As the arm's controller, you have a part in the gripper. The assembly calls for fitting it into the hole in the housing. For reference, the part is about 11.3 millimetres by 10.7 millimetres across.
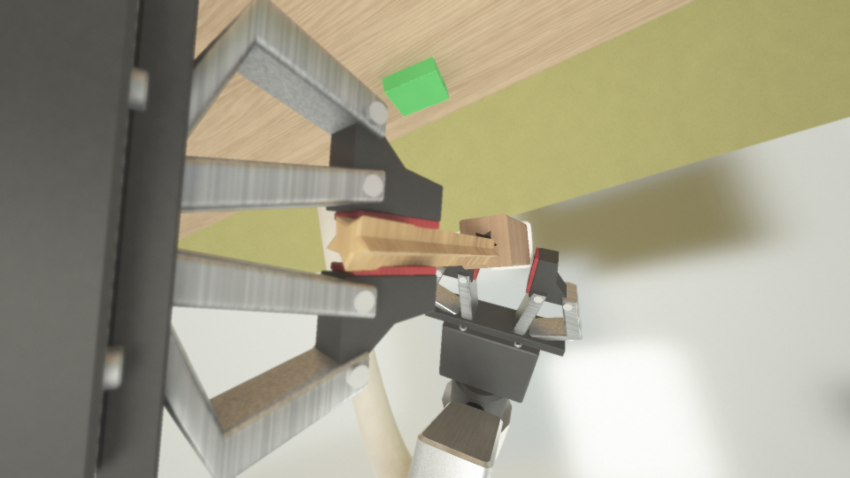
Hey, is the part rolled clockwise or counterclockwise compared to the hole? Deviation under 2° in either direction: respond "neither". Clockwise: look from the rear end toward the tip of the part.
Clockwise
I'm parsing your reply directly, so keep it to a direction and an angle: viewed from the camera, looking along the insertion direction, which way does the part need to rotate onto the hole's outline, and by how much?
counterclockwise 8°
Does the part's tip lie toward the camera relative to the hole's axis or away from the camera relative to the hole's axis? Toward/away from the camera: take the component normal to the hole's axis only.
Toward
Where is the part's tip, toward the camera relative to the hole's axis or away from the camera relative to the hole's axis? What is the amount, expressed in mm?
Toward, 2.7 mm
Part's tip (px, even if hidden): [486, 250]
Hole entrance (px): [484, 242]
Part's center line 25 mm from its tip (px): [465, 249]
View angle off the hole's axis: 18°
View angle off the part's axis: 18°
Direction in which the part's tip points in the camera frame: [0.48, 0.05, 0.88]
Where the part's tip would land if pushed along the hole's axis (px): [489, 250]
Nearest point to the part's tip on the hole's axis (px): [481, 241]
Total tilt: 0°
